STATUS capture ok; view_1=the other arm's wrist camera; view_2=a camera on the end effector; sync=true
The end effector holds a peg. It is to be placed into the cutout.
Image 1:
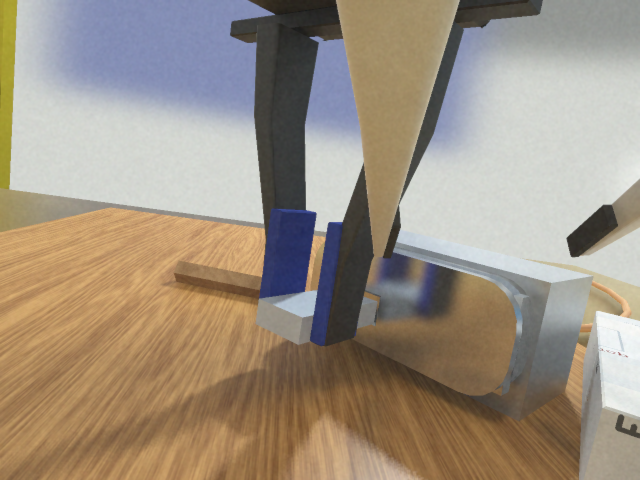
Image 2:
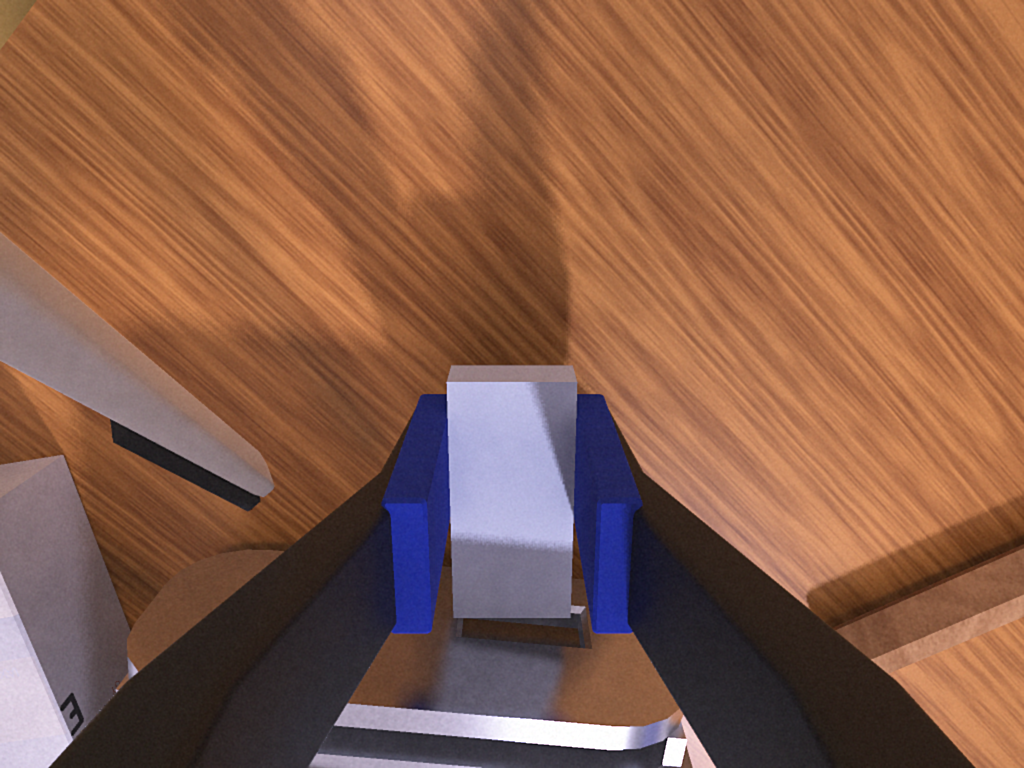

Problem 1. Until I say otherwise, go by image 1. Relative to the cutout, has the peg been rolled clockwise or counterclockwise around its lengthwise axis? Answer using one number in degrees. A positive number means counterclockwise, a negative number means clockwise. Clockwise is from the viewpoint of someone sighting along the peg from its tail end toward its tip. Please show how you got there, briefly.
Across its tip, its midline runs from [352, 315] to [356, 294]
Matched to the cutout, that would run from [352, 315] to [356, 294]
So it's rolled about 0°
=> 0
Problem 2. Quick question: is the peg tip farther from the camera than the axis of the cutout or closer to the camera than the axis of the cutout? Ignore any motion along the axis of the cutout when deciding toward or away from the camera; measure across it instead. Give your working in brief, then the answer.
Image 1: tip at [354, 304], cutout at [355, 302]
Image 2: tip at [512, 602], cutout at [523, 621]
Let g be the gap along the axis, d the offset away from image 1's camera, and s the offset downward in image 1
s ≈ 1.1 mm
In image 1 it looks 0.7 mm out along the axis: 0.67 g + 0.74 d = 0.7
In image 2 it looks -2.6 mm across the axis (right is positive): 0.88 d - 0.48 s = -2.6
Solving: g = 3.6 mm, d = -2.4 mm
=> closer
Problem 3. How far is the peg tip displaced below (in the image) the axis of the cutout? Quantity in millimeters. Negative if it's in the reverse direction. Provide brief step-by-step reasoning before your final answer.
Tip at [354, 304], cutout at [355, 302]
Gap along the axis ≈ 3.7 mm
Pushed straight in, it lands at [360, 304]
Its miss has a component of 2.6 px down in the image
Scale that way ≈ 2.4 px/mm
Offset = 2.6 / 2.4 = 1.1 mm
=> 1.1
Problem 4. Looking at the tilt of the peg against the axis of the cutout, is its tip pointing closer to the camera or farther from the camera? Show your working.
Tip at [354, 304]
30 mm back along its center line: [306, 315]
If it were straight, that would be at [300, 312]
The difference has a component of 5.5 px closer to the camera
At about 1.81 px/mm, that's 5.5 / 1.81 = 3.0 mm
Its tail end leans asin(3.0 / 30) = 6° that way, so its tip points farther from the camera
=> farther
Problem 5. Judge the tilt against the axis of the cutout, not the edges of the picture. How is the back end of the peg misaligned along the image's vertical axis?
Tilted down
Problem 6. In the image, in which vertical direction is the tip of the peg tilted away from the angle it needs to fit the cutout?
Up
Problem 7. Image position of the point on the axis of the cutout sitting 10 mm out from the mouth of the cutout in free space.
[339, 304]
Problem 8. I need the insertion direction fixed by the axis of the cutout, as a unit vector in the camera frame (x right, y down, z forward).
[0.72, 0.00, 0.70]
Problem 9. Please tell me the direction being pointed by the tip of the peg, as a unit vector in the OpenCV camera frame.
[0.64, -0.02, 0.77]
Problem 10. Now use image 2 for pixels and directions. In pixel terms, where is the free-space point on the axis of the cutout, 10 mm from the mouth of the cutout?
[529, 574]
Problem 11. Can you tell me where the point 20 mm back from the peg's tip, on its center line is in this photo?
[512, 505]
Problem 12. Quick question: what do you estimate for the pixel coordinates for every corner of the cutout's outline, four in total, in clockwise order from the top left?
[465, 598], [580, 609], [586, 645], [461, 633]
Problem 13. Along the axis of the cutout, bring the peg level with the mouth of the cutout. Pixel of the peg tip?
[509, 619]
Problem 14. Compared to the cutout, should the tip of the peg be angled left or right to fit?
Left.
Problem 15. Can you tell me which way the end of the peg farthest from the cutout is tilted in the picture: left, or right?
Left
